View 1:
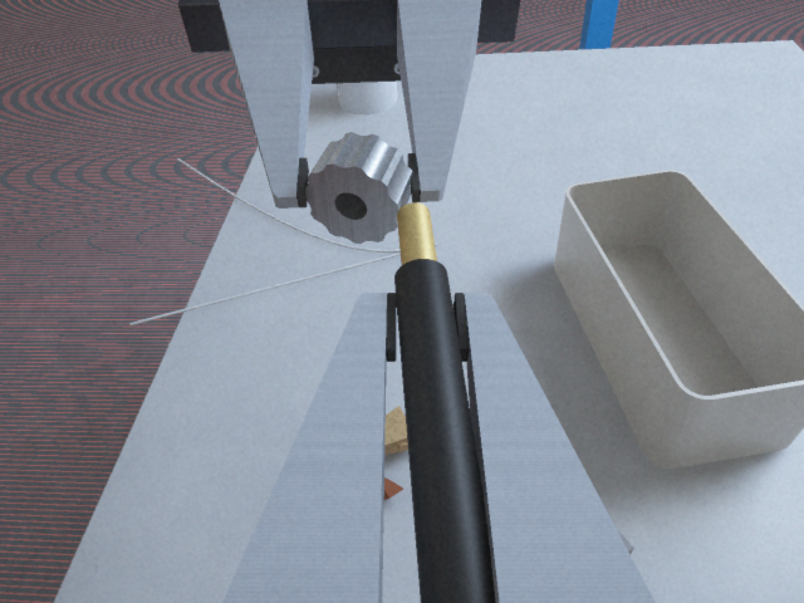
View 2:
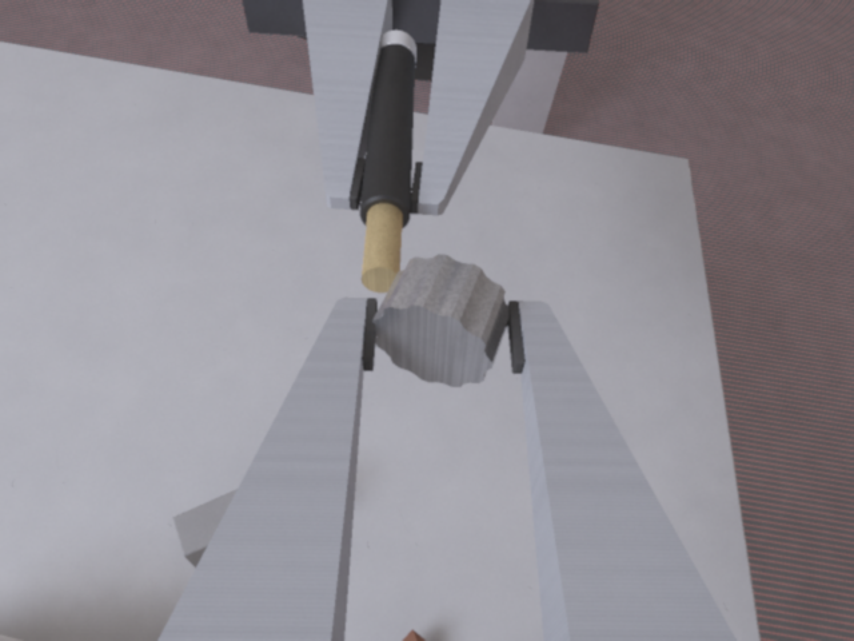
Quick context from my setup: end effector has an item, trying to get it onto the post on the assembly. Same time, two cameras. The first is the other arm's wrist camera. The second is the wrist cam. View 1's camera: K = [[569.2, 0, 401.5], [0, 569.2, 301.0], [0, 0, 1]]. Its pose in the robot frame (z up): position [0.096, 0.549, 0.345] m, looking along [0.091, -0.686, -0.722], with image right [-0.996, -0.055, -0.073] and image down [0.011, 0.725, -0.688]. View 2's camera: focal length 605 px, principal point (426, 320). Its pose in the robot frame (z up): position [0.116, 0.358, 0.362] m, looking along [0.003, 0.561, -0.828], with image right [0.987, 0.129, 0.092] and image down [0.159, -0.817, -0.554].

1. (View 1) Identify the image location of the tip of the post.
(413, 215)

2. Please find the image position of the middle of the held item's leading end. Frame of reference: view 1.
(350, 206)

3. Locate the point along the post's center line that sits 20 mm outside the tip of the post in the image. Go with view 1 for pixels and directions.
(407, 165)

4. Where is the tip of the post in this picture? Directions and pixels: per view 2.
(380, 280)

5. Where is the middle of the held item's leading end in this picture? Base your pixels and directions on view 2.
(452, 298)

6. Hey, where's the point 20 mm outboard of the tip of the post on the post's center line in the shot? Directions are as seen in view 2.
(375, 357)

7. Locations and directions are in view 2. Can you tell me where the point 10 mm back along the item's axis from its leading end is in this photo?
(436, 334)

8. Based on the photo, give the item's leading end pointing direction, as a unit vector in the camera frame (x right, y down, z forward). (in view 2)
[0.34, -0.74, 0.57]

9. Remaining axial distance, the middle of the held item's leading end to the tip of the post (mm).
4.6 mm

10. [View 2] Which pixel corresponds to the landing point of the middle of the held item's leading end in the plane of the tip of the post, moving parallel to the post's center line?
(452, 282)

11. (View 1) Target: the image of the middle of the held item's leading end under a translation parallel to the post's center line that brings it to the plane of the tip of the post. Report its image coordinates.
(351, 218)

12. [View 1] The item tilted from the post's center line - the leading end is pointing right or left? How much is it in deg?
Left, 20 degrees

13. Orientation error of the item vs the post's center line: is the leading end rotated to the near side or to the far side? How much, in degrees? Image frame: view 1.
Near side, 1 degree
